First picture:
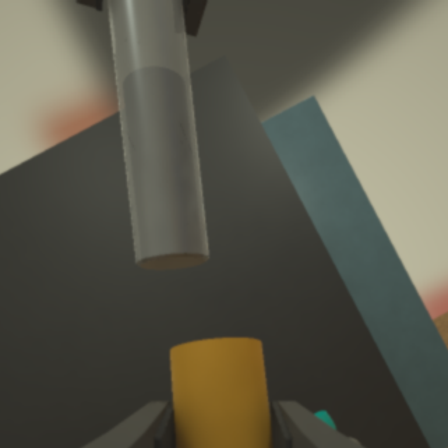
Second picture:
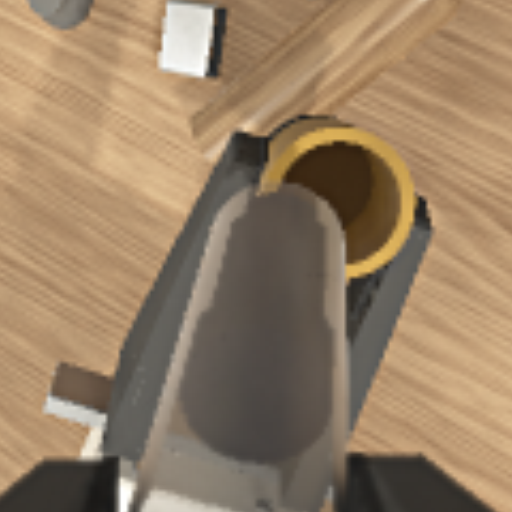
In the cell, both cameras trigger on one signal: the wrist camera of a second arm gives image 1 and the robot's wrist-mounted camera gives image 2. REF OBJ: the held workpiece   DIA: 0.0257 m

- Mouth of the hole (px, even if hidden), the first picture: (215, 347)
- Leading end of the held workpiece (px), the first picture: (173, 263)
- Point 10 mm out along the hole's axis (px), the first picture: (213, 320)
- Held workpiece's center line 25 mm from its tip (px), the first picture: (165, 193)
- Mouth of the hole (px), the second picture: (338, 204)
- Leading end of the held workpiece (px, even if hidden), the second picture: (277, 244)
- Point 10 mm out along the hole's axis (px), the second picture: (343, 209)
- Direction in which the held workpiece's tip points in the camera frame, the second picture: [0.06, -0.36, 0.93]
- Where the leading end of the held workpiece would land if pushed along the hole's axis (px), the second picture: (271, 223)
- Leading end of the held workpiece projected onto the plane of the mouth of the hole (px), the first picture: (179, 346)

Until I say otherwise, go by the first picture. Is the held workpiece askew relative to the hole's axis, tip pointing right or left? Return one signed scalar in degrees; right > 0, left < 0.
1

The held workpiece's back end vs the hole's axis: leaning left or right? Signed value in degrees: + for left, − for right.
1

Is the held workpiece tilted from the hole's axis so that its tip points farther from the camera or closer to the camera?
Farther

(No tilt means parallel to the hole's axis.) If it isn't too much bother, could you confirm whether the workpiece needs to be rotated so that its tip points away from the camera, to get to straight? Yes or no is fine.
No

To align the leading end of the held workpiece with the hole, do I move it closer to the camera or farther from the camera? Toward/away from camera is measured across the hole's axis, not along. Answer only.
Farther

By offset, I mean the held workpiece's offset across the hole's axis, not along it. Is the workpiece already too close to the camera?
Yes

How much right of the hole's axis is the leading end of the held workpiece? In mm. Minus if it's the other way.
-12.6

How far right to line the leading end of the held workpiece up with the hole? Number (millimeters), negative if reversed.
12.6
